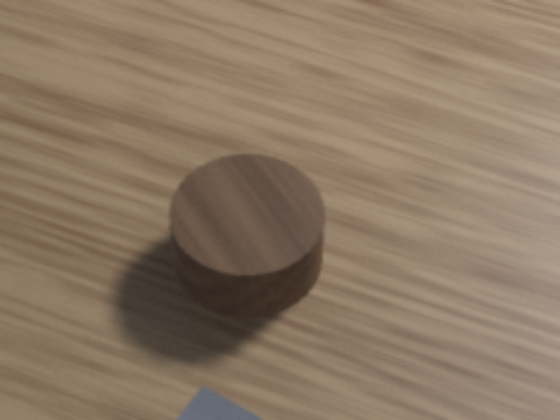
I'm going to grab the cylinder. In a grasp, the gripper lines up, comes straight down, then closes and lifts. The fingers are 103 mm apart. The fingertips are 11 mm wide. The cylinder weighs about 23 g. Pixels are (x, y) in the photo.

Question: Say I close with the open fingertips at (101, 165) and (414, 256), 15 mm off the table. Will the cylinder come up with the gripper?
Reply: Yes.
